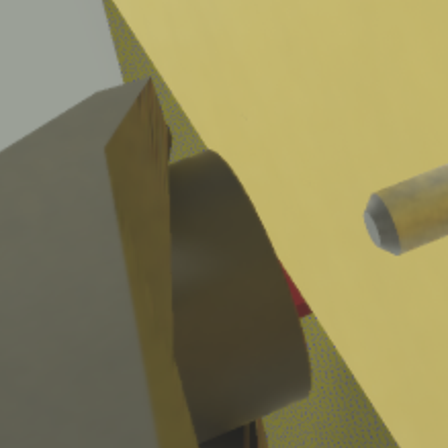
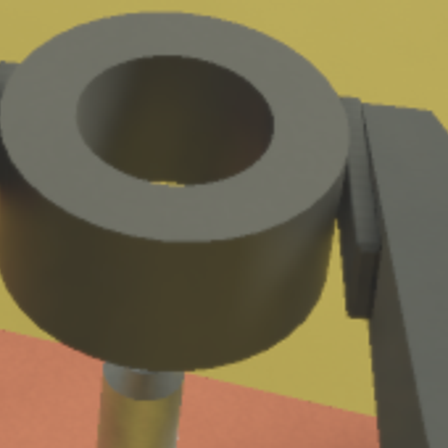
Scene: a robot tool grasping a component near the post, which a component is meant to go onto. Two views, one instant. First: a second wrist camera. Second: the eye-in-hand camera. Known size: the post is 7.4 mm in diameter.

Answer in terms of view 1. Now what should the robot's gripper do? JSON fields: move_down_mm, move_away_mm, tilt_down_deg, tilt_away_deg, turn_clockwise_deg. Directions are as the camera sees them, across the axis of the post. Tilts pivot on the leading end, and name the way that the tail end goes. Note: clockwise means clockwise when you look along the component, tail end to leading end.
{"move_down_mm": 0.3, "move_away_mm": 0.5, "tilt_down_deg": 0, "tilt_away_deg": 0, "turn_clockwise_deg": 0}
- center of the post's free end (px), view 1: (371, 229)
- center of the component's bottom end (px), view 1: (257, 271)
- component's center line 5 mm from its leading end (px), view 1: (214, 289)
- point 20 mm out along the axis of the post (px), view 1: (203, 297)
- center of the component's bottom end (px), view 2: (162, 246)
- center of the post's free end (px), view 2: (145, 356)
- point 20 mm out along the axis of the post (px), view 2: (162, 187)
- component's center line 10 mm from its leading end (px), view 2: (171, 157)
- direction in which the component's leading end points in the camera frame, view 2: [-0.09, 0.84, 0.53]
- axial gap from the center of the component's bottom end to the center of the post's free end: 13.7 mm
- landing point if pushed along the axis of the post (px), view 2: (150, 359)
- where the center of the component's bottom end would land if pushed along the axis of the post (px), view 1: (371, 226)
